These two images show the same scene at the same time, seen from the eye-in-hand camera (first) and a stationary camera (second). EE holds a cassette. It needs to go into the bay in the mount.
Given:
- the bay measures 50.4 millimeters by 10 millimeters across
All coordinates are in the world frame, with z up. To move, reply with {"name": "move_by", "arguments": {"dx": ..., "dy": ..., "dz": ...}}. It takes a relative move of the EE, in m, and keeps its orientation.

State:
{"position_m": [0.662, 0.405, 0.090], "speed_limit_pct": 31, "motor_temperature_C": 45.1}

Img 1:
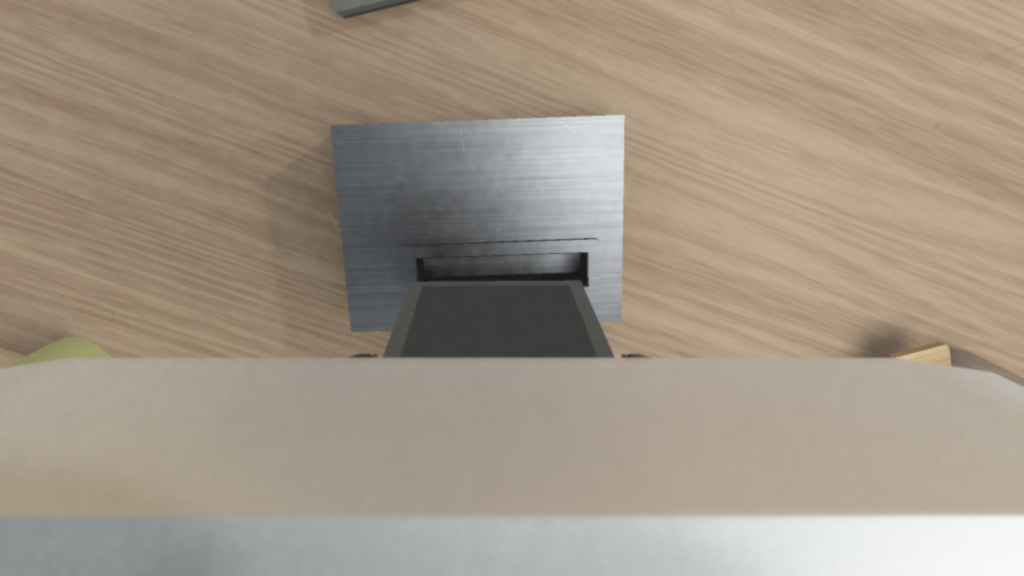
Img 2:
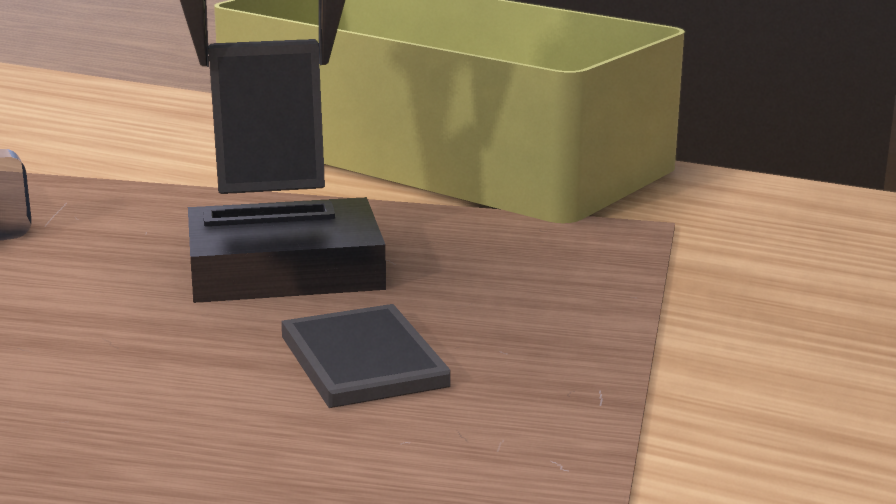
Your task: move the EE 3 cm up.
{"name": "move_by", "arguments": {"dx": 0.000, "dy": 0.000, "dz": 0.030}}

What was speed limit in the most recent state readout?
31%
